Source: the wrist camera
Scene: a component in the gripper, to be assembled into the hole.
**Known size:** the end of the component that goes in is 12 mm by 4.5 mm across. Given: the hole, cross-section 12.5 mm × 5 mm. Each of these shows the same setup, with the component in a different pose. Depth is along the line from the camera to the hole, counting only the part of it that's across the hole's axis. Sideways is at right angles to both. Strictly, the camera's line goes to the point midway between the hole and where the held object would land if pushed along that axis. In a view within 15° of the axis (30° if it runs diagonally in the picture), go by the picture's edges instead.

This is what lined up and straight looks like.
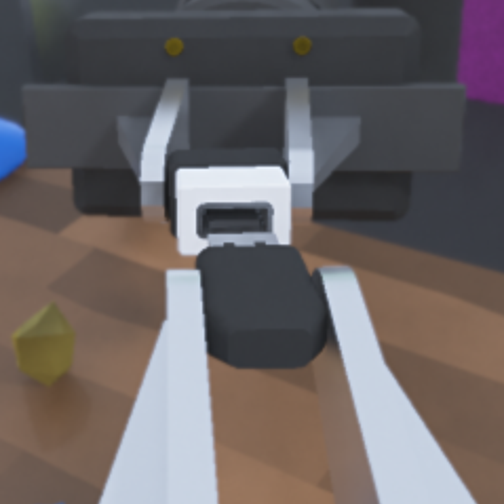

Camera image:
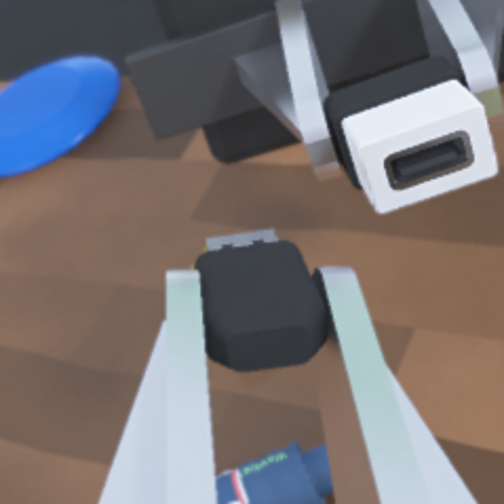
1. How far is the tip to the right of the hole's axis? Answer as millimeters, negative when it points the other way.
-35.0

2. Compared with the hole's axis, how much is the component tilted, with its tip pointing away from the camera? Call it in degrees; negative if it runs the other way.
+8.0

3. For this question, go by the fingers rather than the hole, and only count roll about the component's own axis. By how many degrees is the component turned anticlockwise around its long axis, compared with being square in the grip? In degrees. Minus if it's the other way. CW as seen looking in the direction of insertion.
+7.4

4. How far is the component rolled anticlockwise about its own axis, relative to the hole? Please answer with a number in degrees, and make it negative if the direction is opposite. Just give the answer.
-12.3
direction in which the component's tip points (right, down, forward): [0.01, -0.30, 0.95]

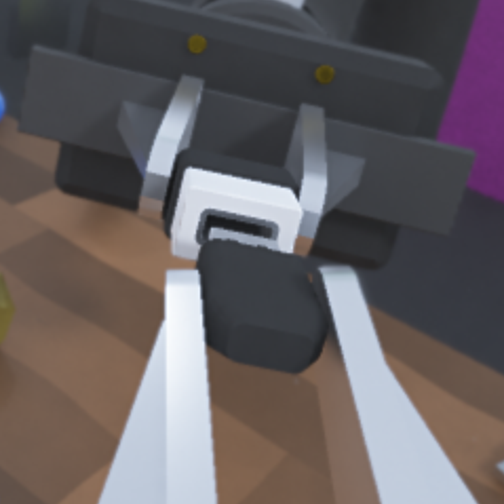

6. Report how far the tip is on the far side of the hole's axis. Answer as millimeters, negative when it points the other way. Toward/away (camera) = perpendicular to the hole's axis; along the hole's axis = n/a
+0.2

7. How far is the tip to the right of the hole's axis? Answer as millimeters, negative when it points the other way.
+0.2

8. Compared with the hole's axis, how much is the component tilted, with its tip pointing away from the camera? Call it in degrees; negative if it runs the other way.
-0.2

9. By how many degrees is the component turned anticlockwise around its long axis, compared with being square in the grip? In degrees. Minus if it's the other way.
-13.7

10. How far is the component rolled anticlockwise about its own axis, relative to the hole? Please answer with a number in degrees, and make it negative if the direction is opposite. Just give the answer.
0.0
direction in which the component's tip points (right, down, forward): [0.01, -0.30, 0.95]

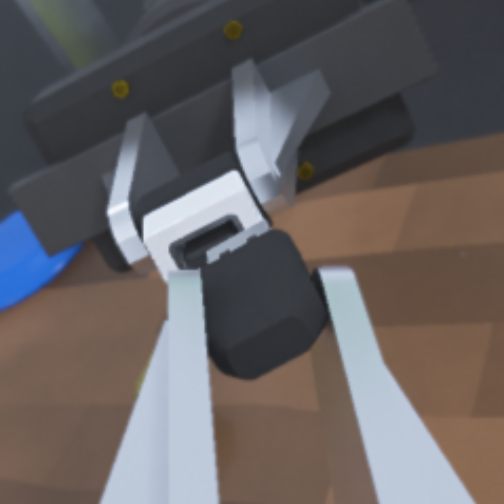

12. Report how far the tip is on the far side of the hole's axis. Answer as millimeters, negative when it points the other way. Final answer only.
-2.6

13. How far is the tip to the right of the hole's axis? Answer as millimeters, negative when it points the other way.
+5.8

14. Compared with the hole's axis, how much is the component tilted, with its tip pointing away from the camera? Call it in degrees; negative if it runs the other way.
0.0

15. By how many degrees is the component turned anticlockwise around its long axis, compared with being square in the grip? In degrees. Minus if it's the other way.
+30.1

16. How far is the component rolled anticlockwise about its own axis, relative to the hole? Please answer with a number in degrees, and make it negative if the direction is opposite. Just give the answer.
+3.1
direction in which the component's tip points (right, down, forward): [0.01, -0.30, 0.95]

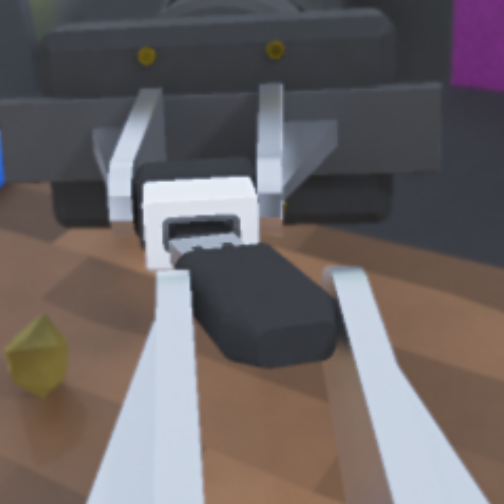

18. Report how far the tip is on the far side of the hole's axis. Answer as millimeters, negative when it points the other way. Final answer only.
-1.5

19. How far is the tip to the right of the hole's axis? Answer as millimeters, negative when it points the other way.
-0.3

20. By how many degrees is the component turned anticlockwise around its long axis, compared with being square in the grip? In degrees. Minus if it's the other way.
+0.1

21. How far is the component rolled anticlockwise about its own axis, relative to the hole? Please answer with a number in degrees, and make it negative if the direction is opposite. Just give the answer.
-2.2
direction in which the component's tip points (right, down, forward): [-0.26, -0.28, 0.93]

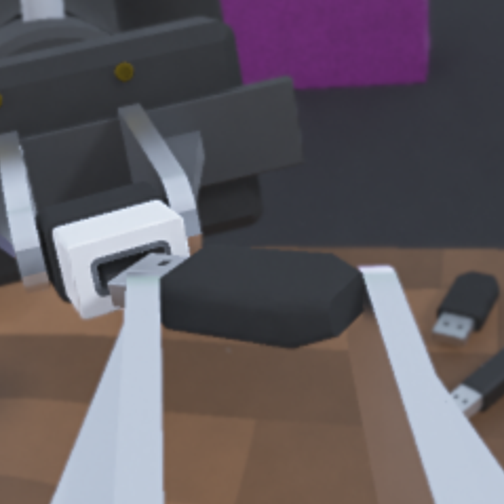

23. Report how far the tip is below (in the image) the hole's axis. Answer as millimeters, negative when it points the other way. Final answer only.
+0.1

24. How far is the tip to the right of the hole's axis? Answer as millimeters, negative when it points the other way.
-1.7

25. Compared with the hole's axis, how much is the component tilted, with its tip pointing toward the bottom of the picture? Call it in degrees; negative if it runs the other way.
+7.0

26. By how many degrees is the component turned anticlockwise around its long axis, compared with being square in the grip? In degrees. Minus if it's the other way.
+18.1

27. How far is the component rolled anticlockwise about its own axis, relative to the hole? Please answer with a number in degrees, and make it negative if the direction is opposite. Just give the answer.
+2.5
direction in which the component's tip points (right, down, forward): [-0.76, -0.03, 0.65]

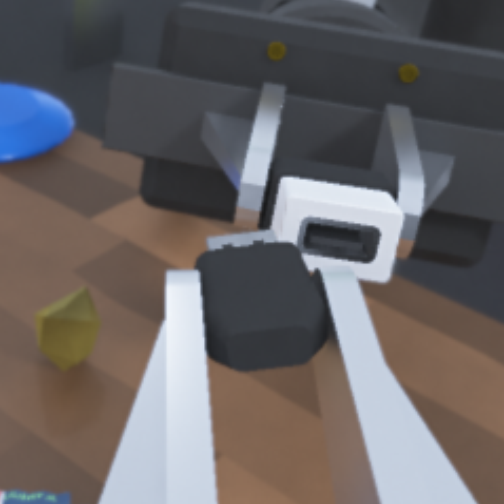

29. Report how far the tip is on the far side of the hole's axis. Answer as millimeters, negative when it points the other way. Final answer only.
-6.4

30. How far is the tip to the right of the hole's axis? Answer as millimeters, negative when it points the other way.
-16.9

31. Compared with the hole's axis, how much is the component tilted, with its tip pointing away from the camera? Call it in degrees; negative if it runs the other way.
-1.2

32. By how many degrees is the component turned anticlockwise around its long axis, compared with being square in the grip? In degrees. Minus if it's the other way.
+6.4

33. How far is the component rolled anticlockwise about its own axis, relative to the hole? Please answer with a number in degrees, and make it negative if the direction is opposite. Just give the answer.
+16.1
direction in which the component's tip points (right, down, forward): [0.01, -0.30, 0.95]

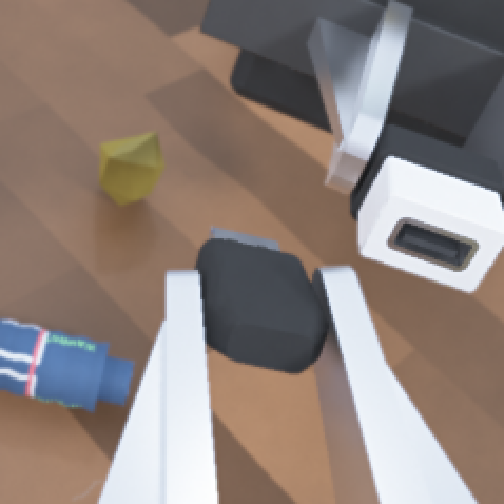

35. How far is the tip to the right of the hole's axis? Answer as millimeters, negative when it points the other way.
-32.7

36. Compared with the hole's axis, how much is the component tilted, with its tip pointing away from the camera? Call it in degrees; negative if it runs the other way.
+14.0

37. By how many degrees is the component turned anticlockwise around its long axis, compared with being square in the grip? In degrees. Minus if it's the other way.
-14.3

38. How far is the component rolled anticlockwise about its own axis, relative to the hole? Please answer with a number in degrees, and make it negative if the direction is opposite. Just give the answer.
+4.5
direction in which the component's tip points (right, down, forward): [0.01, -0.30, 0.95]
